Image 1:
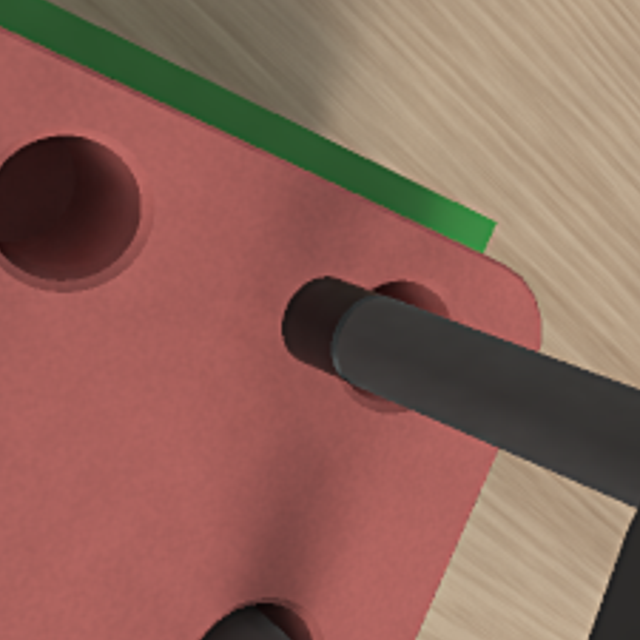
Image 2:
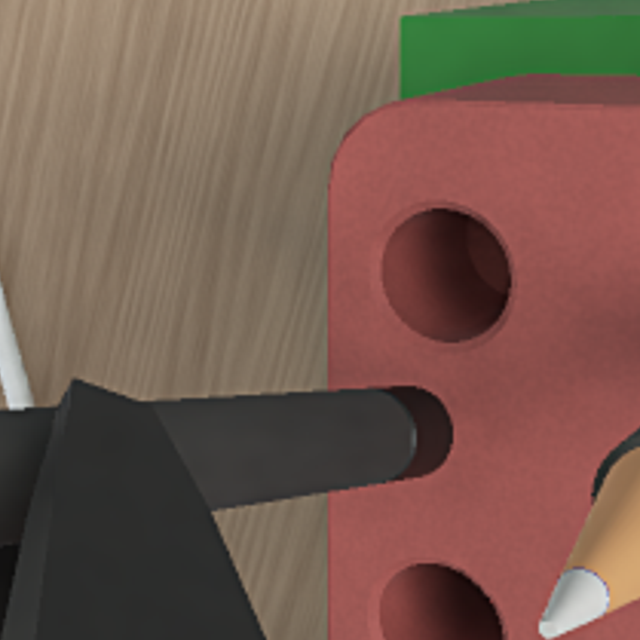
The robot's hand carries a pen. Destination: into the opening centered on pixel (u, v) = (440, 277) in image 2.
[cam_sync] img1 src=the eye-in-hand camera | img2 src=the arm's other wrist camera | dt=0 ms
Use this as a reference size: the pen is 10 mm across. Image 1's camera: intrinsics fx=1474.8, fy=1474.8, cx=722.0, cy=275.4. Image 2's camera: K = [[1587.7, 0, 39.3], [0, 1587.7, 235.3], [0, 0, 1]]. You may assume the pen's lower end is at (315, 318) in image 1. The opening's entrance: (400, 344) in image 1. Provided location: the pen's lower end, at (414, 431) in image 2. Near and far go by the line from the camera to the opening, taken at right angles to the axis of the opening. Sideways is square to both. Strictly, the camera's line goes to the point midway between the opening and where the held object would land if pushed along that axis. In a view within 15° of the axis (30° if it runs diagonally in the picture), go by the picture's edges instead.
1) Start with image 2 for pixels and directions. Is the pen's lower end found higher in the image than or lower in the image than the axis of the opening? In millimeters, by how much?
13.3 mm lower
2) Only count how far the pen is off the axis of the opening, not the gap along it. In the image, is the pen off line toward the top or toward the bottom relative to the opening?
Toward the bottom
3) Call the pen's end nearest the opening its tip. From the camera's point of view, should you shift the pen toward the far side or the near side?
The near side
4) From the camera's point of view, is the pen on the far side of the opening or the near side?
The far side
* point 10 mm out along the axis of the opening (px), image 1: (439, 362)
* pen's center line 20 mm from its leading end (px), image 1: (431, 364)
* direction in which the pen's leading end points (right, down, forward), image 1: [-0.76, -0.22, 0.62]
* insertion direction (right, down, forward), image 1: [-0.62, -0.18, 0.77]
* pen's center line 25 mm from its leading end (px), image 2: (300, 443)
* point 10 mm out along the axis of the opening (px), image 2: (402, 294)
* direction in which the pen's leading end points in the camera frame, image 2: [0.62, 0.05, 0.78]
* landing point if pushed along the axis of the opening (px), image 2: (444, 412)
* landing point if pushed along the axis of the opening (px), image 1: (287, 304)
